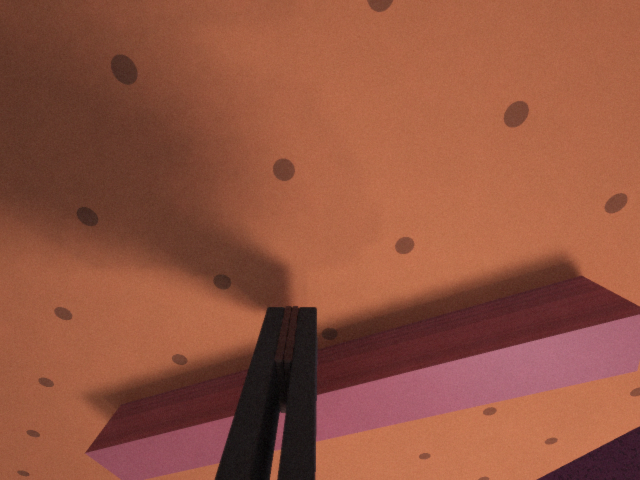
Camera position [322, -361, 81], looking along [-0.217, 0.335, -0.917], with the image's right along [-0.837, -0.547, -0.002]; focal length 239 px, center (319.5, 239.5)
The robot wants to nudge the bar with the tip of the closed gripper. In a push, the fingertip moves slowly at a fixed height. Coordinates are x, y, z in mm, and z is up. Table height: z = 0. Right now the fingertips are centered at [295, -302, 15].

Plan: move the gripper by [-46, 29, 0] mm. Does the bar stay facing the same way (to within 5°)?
No.

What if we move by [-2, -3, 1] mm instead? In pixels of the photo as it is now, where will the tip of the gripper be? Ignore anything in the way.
[303, 328]
